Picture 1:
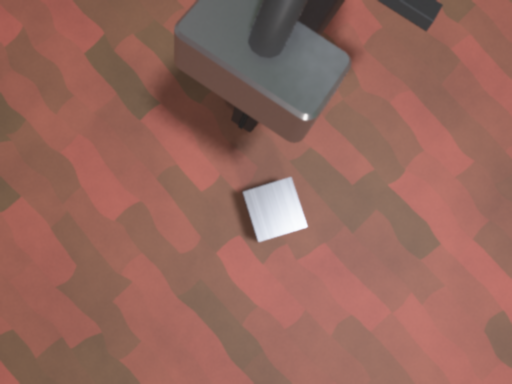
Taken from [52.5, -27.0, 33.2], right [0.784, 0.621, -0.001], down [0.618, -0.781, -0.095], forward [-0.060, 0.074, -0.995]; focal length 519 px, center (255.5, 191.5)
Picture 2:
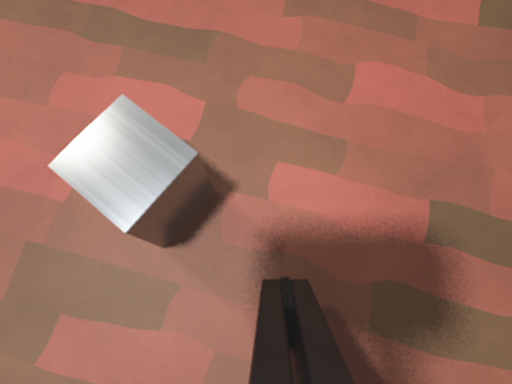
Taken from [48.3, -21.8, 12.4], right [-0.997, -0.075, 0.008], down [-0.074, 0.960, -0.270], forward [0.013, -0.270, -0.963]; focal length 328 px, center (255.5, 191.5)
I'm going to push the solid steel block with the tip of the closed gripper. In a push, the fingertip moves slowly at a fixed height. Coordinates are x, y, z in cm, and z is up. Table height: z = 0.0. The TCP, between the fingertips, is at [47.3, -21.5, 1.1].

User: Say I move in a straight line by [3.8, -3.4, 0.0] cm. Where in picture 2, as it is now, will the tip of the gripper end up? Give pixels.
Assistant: [184, 188]

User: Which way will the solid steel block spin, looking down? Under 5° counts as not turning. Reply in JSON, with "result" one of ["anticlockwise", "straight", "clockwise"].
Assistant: {"result": "anticlockwise"}
